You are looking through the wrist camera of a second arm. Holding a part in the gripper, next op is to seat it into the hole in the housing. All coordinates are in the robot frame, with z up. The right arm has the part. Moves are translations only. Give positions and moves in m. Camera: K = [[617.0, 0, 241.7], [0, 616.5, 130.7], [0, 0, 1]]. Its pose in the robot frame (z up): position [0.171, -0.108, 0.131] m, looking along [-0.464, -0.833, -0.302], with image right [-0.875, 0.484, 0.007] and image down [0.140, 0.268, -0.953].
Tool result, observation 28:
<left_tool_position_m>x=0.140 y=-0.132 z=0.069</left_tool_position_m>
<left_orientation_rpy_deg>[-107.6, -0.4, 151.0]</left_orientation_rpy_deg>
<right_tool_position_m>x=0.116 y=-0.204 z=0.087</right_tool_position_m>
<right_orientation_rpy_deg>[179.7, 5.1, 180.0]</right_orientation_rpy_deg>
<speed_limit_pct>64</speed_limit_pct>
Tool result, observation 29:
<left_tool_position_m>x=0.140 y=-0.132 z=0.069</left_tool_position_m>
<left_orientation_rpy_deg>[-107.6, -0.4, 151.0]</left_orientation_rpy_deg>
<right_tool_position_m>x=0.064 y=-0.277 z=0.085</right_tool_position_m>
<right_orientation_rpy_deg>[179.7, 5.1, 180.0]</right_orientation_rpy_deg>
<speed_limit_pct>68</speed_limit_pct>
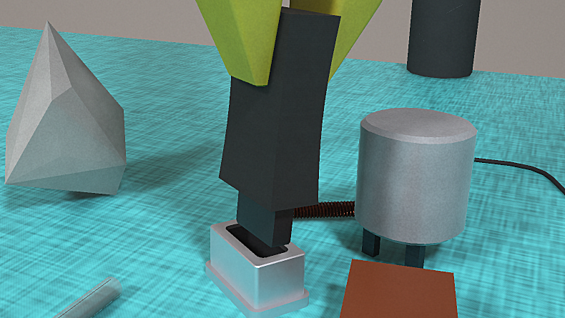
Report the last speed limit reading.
68%
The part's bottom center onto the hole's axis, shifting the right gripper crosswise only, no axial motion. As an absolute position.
x=0.059 y=-0.289 z=0.085
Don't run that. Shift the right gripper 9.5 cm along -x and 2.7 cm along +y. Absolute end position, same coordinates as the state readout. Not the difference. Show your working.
Now at x=0.064 y=-0.277 z=0.085
Move by x=-0.095 y=0.027 z=0.000
x: 0.064 - 0.095 = -0.031
y: -0.277 + 0.027 = -0.250
z: 0.085 + 0.000 = 0.085
=> x=-0.031 y=-0.250 z=0.085
